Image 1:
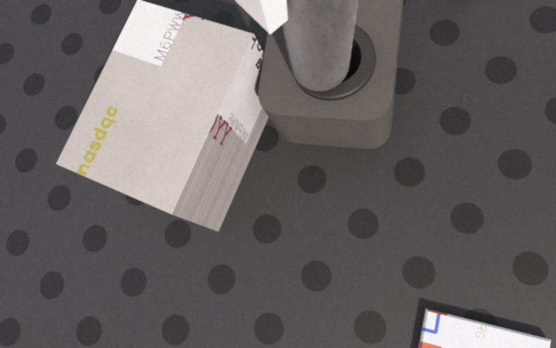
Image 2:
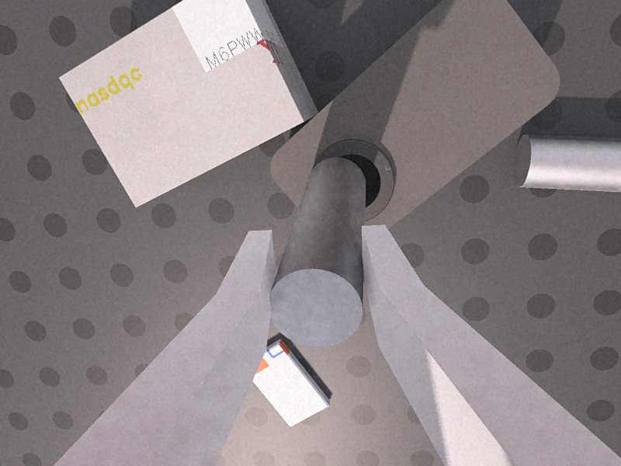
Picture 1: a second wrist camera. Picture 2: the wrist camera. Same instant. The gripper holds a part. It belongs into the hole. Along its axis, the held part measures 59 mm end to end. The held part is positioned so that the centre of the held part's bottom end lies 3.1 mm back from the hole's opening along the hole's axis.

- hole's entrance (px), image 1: (332,57)
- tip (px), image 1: (320,62)
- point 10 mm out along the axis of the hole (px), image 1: (328,40)
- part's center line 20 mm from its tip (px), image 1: (319,33)
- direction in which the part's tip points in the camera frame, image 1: [0.10, 0.11, 0.99]
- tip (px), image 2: (336,185)
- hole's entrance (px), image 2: (351,183)
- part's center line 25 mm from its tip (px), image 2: (329,224)
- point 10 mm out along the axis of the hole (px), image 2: (350,190)
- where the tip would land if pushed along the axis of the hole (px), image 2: (337,183)
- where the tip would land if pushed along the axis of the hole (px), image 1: (321,67)

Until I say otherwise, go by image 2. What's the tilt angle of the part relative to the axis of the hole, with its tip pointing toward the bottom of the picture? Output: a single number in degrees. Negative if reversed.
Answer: -10

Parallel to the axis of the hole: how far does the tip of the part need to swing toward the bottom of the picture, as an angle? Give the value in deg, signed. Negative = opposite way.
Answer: 10

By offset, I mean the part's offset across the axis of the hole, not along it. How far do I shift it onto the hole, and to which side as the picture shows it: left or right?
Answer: 4.1 mm to the right
